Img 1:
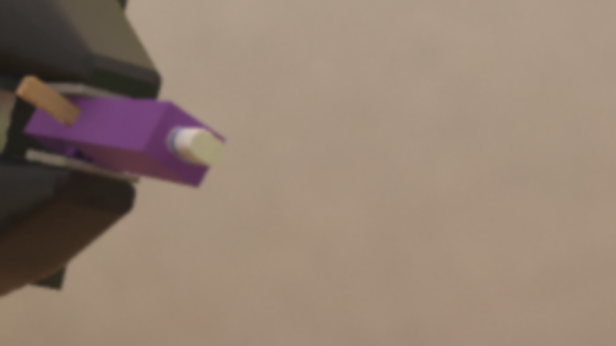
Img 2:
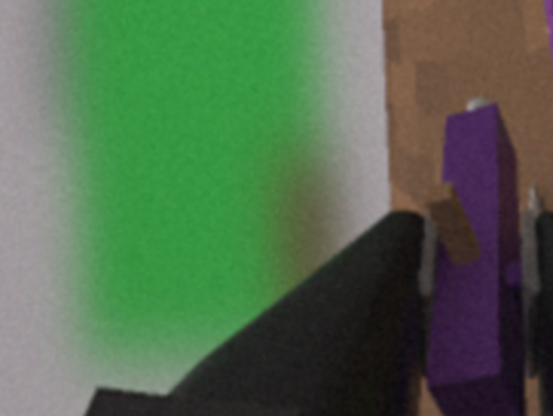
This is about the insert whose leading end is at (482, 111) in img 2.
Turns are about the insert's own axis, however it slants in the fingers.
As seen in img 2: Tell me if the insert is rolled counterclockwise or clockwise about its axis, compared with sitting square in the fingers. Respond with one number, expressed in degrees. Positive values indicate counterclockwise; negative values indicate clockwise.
18
